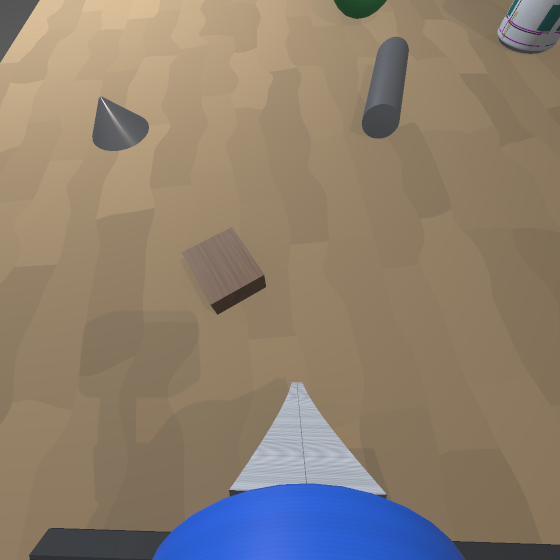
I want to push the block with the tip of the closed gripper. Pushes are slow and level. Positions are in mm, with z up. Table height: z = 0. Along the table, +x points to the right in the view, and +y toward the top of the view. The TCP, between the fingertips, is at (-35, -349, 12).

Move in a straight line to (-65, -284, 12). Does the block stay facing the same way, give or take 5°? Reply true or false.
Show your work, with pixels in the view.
The push goes from (296, 397) to (240, 270).
In the view, it goes mostly up.
The center of mass is at (224, 270).
The push's line passes right of the center of mass.
Pushing up, right of the center of mass, turns it counterclockwise.
Answer: false

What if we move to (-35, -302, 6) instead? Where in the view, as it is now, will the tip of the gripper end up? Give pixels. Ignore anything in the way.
(293, 303)

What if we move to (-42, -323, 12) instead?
(281, 339)
